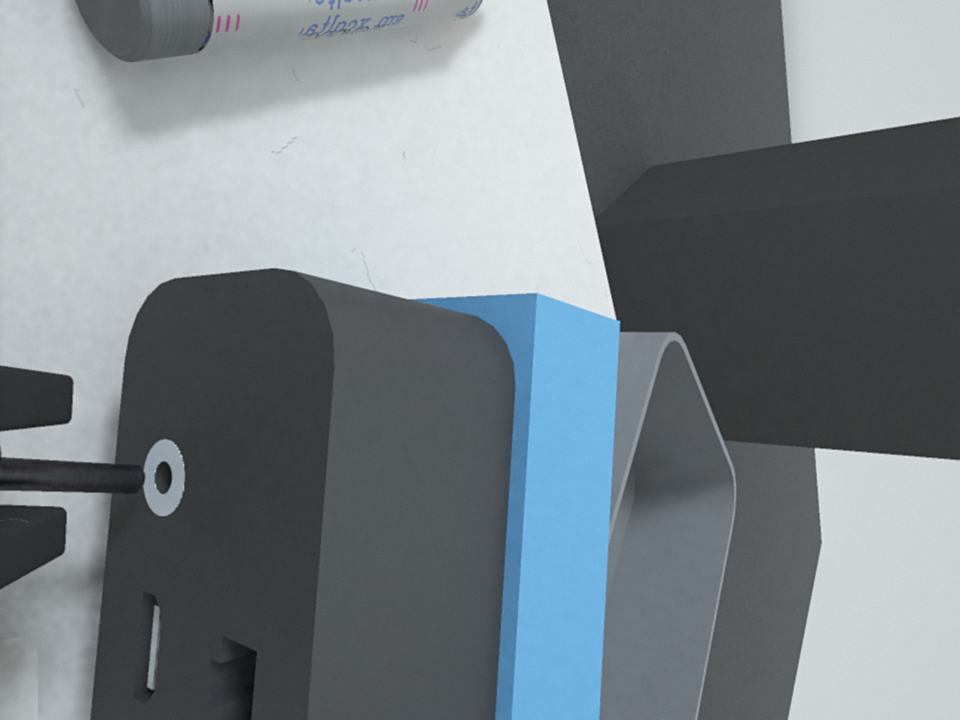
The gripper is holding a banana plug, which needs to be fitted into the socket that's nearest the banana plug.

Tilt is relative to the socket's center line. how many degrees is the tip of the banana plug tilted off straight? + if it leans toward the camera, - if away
+2°

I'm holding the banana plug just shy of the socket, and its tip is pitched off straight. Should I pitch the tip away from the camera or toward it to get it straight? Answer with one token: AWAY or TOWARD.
AWAY

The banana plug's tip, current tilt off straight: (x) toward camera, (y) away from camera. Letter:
x

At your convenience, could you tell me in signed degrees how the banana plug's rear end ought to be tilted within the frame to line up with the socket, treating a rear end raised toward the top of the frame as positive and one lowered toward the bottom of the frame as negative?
-6°

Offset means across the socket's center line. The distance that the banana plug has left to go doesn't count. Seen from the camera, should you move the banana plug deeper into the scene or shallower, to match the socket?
Shallower
